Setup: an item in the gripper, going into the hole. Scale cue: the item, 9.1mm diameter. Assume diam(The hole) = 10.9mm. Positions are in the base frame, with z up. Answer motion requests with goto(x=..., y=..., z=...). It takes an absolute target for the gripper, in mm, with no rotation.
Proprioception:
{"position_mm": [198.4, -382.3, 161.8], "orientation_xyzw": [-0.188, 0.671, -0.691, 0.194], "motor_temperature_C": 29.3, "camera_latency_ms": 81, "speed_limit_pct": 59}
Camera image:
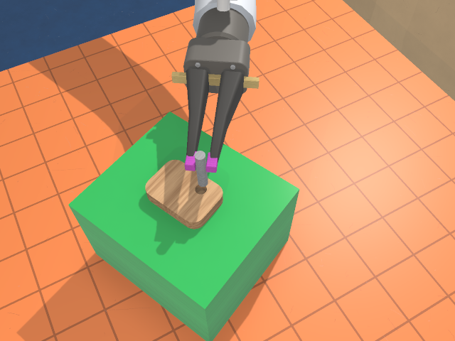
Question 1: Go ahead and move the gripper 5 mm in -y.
goto(x=198.4, y=-387.3, z=161.8)
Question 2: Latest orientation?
[-0.188, 0.671, -0.691, 0.194]
